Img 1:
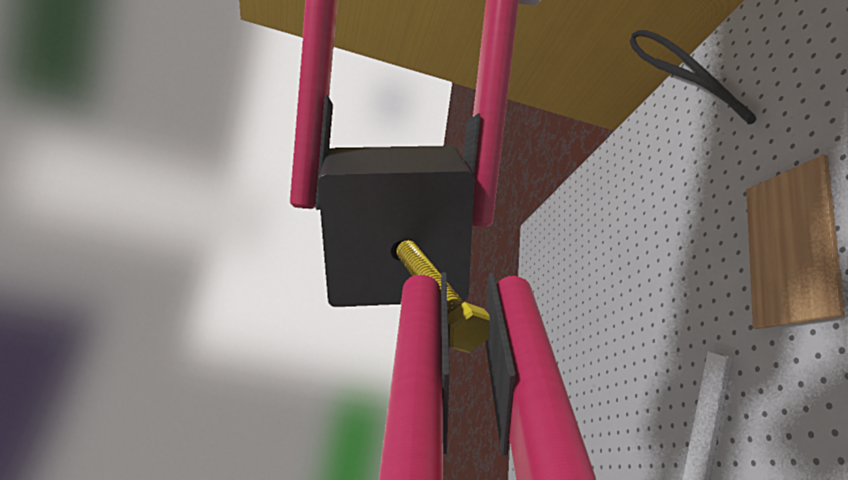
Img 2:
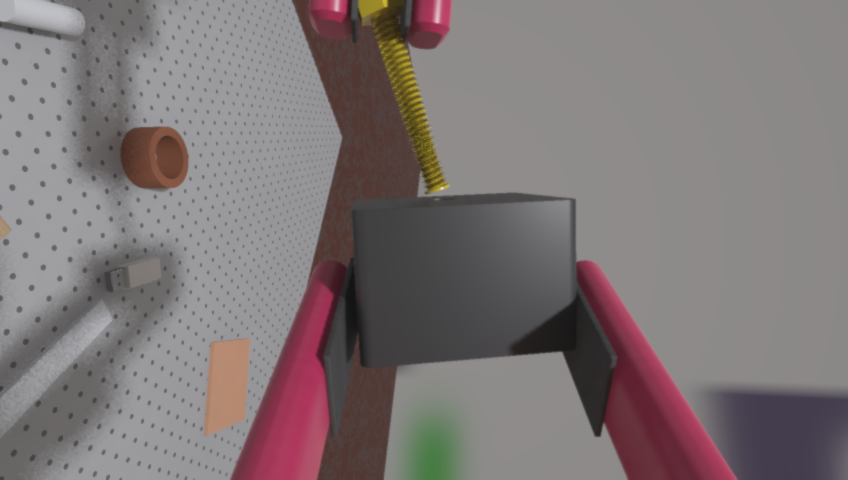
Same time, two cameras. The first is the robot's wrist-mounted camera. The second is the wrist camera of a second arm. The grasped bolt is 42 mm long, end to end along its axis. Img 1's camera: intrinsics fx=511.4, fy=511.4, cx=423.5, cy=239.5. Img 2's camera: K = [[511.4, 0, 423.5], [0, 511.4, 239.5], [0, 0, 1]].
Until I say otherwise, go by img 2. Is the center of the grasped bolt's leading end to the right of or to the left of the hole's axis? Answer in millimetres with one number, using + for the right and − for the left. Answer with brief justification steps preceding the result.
Leading end at (437, 190), hole at (442, 199)
Gap along the axis ≈ 2.0 mm
Pushed straight in, it lands at (437, 199)
Its miss has a component of 4.5 px to the left
Scale that way ≈ 4.54 px/mm
Offset = 4.5 / 4.54 = 1.0 mm
Answer: -1.0
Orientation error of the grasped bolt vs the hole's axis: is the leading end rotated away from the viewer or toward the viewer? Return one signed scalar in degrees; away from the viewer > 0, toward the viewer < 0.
1
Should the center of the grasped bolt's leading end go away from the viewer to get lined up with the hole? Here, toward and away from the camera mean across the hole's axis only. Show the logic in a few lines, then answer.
Img 2: leading end at (437, 190), hole at (442, 199)
Img 1: leading end at (406, 249), hole at (402, 251)
Let g be the gap along the axis, d the offset away from img 2's camera, and s the offset to the right in img 2
s ≈ -1.0 mm
In img 2 it looks 1.9 mm out along the axis: 1.0 g + 0.05 d = 1.9
In img 1 it looks -0.2 mm out along the axis: 0.43 g + 0.87 d - 0.23 s = -0.2
Solving: g = 2.0 mm, d = -1.5 mm
Answer: Yes
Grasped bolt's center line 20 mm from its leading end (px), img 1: (433, 283)
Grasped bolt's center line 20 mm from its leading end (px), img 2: (409, 100)
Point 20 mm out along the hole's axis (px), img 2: (438, 106)
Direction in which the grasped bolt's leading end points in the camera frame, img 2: [0.30, 0.94, 0.14]
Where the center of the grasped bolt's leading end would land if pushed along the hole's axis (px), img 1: (406, 246)
